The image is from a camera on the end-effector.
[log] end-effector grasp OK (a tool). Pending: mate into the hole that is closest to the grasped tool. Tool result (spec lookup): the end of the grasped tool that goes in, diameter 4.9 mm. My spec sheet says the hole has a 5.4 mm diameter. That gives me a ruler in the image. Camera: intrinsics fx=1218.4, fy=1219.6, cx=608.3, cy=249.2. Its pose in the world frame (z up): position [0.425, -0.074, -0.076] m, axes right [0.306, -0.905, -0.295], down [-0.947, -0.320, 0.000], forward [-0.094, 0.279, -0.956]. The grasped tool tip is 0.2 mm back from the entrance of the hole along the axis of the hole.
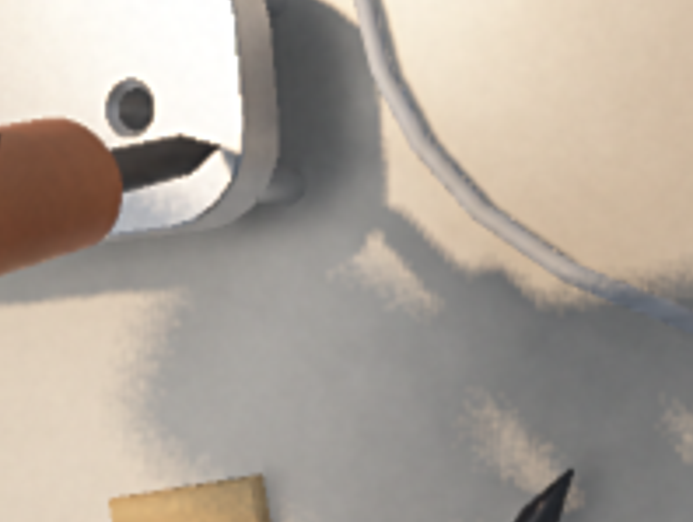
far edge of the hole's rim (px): (112, 105)
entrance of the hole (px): (130, 108)

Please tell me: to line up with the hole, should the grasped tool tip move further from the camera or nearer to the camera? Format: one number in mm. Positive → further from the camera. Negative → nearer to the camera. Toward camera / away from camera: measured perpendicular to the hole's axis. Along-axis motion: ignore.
13

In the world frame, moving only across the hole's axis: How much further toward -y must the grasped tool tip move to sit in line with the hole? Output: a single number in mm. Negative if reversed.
-14
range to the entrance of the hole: 16.2 cm

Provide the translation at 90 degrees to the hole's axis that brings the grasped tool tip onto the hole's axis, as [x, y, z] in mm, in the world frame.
[0.7, 13.7, 0.0]
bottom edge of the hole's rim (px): (127, 129)
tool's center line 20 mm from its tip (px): (112, 172)

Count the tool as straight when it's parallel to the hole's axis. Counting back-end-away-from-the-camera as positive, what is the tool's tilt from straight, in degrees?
-4 degrees

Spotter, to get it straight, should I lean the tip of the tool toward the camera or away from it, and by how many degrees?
Toward the camera, 4°

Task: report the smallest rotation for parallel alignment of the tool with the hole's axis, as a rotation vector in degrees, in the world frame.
[-6, 11, 0]
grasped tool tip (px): (217, 146)
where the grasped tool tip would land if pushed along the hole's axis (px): (219, 146)

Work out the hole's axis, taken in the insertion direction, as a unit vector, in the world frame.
[0.00, 0.00, -1.00]
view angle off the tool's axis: 33°
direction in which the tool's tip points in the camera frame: [0.25, -0.22, 0.94]

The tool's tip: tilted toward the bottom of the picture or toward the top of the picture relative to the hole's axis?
up

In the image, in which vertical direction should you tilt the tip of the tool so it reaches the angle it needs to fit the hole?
Down
